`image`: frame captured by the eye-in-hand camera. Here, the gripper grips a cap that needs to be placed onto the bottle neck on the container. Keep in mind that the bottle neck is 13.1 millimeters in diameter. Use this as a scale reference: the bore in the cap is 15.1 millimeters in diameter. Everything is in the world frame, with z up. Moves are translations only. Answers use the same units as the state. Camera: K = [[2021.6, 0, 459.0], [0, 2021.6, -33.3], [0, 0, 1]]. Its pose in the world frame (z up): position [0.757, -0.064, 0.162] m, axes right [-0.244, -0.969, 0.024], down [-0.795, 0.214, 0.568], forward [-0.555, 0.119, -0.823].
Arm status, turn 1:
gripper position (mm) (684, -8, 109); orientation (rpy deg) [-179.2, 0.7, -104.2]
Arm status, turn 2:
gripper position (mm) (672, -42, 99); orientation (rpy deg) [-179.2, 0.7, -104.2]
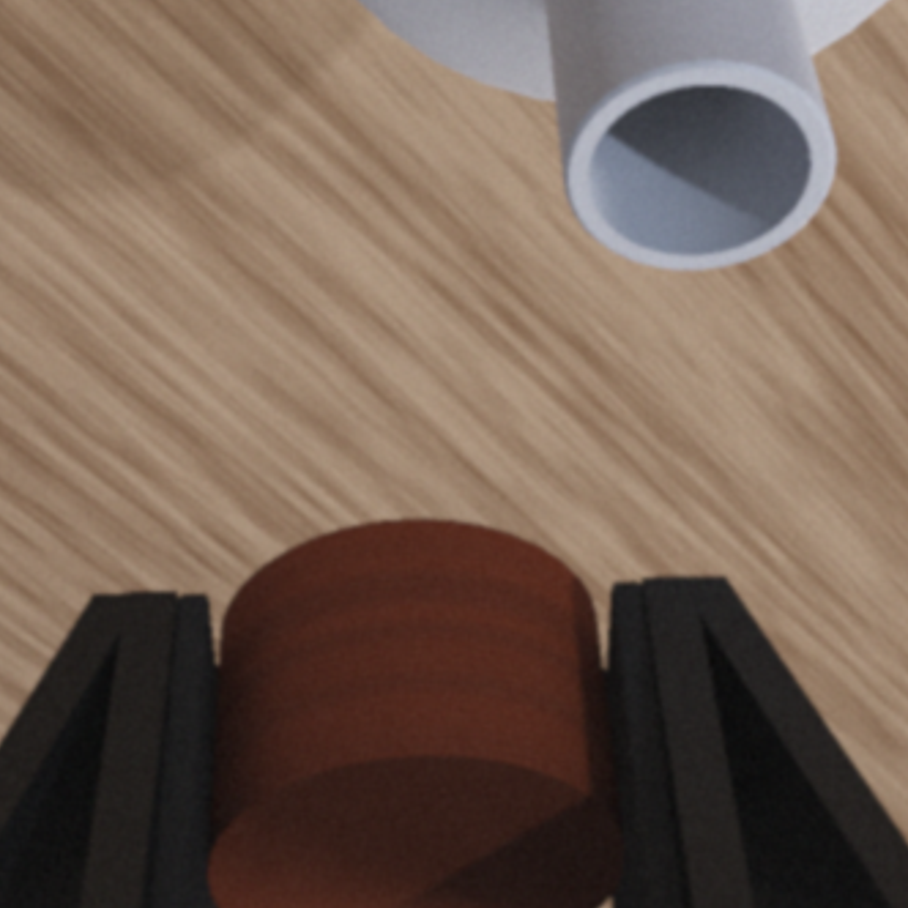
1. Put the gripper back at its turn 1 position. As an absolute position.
(684, -8, 109)
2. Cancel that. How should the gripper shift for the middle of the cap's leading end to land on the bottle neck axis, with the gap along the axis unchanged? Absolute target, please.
(692, -62, 99)
